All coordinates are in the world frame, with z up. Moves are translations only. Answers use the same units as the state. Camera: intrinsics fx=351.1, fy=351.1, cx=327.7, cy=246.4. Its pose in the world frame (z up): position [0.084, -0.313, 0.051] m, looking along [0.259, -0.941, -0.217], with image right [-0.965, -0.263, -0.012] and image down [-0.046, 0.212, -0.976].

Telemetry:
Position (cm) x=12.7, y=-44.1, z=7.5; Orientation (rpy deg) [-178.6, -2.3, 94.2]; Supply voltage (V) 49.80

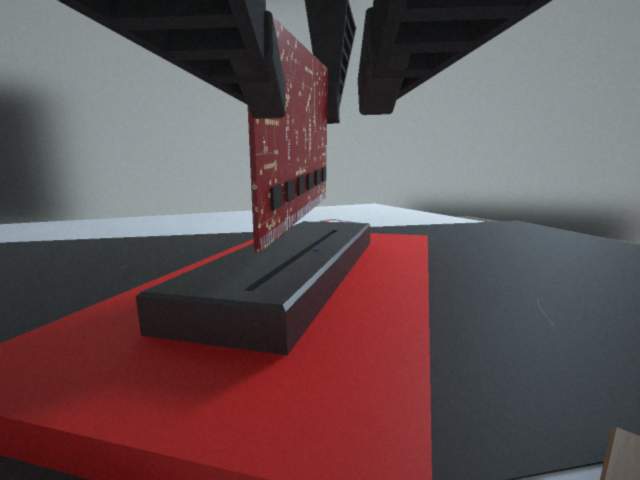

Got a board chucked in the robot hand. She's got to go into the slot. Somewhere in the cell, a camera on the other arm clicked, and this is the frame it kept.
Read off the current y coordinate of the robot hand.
-44.1
